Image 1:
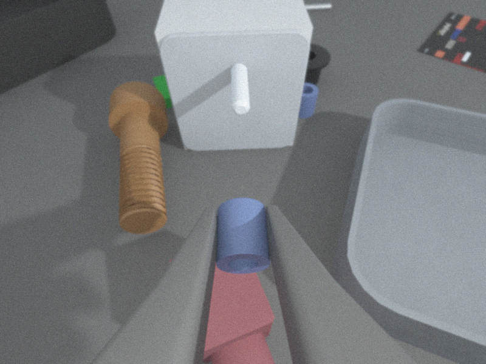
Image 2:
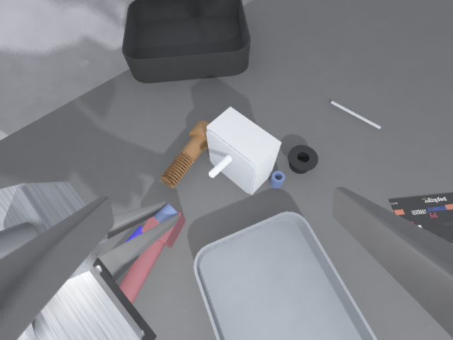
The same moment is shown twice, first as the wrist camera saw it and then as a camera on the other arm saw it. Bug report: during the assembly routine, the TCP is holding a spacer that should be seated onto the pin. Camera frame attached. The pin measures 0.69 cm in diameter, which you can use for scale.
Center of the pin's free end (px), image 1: (240, 109)
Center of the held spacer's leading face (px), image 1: (241, 210)
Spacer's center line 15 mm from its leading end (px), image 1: (243, 259)
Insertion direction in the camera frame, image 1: [-0.04, -0.80, 0.60]
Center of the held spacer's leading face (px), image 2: (173, 208)
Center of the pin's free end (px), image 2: (210, 175)
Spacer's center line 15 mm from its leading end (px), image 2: (160, 221)
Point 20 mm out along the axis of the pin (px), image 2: (194, 190)
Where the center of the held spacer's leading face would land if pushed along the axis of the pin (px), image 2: (209, 175)
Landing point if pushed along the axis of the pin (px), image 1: (237, 112)
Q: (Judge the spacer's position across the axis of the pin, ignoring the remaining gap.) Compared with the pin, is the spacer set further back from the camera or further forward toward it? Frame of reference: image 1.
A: Further back
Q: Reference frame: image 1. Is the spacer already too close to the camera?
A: No
